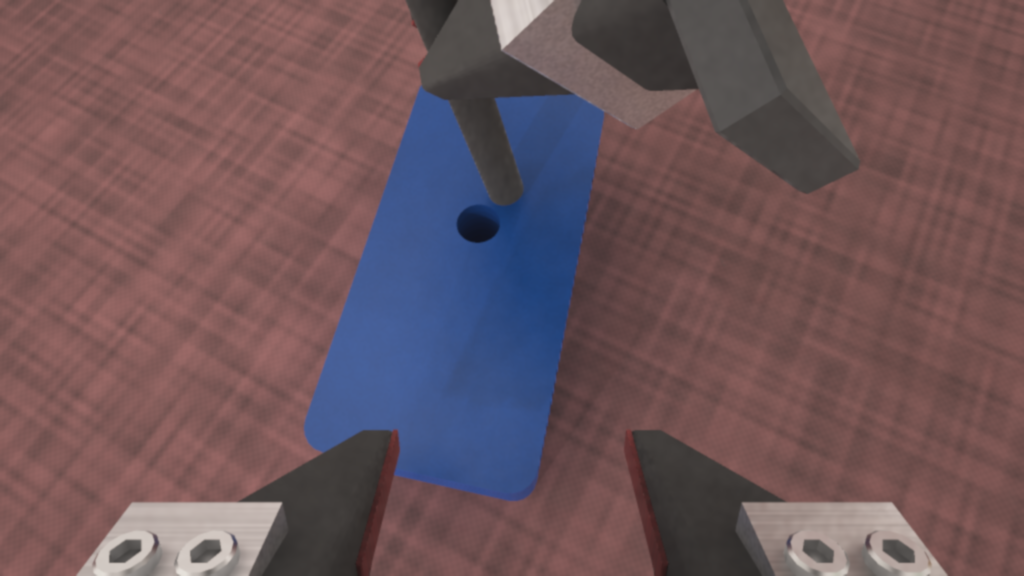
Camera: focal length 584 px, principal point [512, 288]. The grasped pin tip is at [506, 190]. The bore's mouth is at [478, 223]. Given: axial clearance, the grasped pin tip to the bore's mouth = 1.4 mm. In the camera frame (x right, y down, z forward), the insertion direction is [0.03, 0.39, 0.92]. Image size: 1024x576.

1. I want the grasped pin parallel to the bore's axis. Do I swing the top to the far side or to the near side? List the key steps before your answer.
Bottom at [506, 190]
30 mm back along its center line: [472, 99]
If it were straight, that would be at [499, 102]
The difference has a component of 7.7 px to the far side
At about 4.25 px/mm, that's 7.7 / 4.25 = 1.8 mm
Its top leans asin(1.8 / 30) = 3° that way, so its bottom points to the near side
Answer: near side

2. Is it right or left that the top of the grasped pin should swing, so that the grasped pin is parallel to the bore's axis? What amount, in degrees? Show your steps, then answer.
Bottom at [506, 190]
30 mm back along its center line: [472, 99]
If it were straight, that would be at [499, 102]
The difference has a component of 27.0 px left
At about 5.35 px/mm, that's 27.0 / 5.35 = 5.0 mm
Its top leans asin(5.0 / 30) = 10° that way, so its bottom points right
Answer: right, 10°

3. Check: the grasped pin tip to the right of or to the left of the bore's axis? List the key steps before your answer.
Bottom at [506, 190], bore at [478, 223]
Gap along the axis ≈ 1.4 mm
Pushed straight in, it lands at [506, 193]
Its miss has a component of 31.3 px right
Scale that way ≈ 4.29 px/mm
Offset = 31.3 / 4.29 = 7.3 mm
Answer: right

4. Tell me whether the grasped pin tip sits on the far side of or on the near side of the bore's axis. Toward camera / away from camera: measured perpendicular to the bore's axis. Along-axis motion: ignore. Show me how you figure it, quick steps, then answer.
Bottom at [506, 190], bore at [478, 223]
Gap along the axis ≈ 1.4 mm
Pushed straight in, it lands at [506, 193]
Its miss has a component of 26.4 px to the far side
Scale that way ≈ 3.72 px/mm
Offset = 26.4 / 3.72 = 7.1 mm
Answer: far side
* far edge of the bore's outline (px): [476, 204]
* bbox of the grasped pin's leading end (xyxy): [488, 175, 523, 205]
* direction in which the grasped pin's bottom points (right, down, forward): [0.20, 0.42, 0.88]
